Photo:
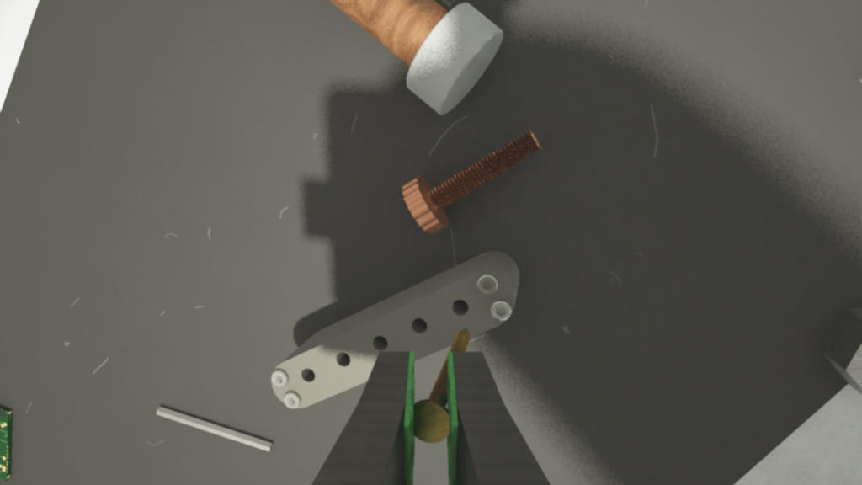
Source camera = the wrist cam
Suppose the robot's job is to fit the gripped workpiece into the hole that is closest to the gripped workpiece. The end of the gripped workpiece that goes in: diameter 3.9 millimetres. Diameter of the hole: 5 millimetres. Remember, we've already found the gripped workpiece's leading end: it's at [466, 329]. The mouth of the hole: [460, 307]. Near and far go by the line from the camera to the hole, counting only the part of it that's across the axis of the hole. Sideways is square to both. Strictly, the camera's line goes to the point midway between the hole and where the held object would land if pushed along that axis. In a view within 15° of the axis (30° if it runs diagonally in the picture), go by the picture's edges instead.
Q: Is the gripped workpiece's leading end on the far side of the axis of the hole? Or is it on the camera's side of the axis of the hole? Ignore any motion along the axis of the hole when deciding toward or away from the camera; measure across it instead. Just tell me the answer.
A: Far side
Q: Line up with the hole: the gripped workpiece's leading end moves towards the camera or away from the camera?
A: Towards
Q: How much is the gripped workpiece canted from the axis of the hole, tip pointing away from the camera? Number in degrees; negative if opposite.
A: 0
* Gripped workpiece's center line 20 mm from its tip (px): [454, 360]
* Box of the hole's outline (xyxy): [452, 299, 468, 315]
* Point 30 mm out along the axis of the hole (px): [440, 348]
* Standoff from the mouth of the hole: 9.5 mm
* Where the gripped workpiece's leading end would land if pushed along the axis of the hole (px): [471, 317]
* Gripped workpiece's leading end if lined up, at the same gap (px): [454, 318]
